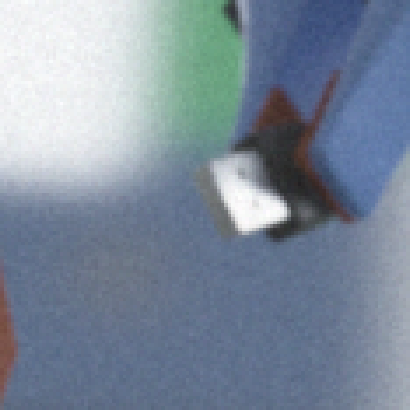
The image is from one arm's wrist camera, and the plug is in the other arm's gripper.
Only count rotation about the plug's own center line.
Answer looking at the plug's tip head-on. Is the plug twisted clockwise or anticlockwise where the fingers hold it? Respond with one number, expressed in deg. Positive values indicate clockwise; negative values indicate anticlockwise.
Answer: -16
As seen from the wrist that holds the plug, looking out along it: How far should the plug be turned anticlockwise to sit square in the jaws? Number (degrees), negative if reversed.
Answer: 16
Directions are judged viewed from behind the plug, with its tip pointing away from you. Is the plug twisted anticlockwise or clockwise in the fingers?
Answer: Clockwise
